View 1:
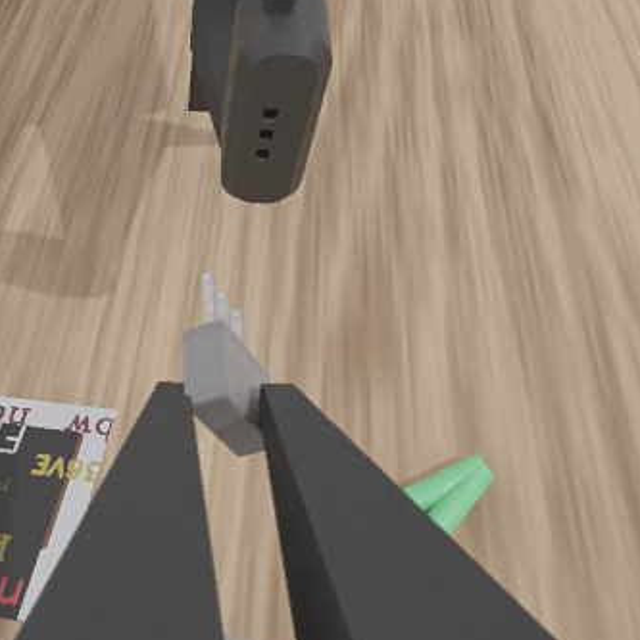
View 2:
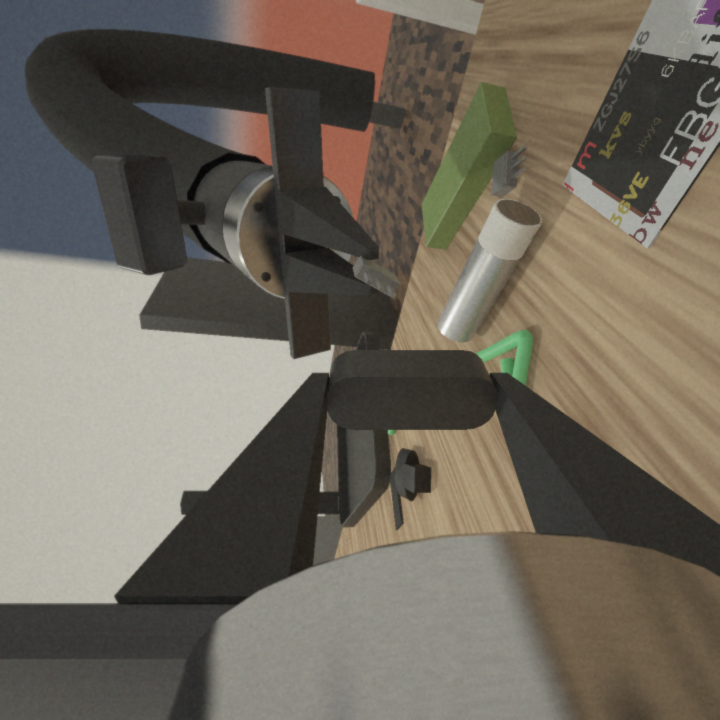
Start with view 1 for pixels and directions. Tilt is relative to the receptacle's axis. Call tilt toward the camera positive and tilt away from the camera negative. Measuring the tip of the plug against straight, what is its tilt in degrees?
-5°
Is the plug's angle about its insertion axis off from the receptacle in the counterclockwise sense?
Yes.
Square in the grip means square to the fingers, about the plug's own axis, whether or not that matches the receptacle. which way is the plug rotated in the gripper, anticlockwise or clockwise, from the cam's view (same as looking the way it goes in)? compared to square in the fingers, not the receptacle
anticlockwise
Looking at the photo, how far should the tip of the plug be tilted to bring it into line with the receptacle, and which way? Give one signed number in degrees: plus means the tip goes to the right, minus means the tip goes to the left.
3°
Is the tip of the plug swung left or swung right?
It's swung left.
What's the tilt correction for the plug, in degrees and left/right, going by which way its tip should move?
3° right
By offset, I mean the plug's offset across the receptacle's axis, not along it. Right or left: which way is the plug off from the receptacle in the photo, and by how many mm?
Left, 7 mm
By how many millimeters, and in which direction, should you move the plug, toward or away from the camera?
7 mm away from the camera
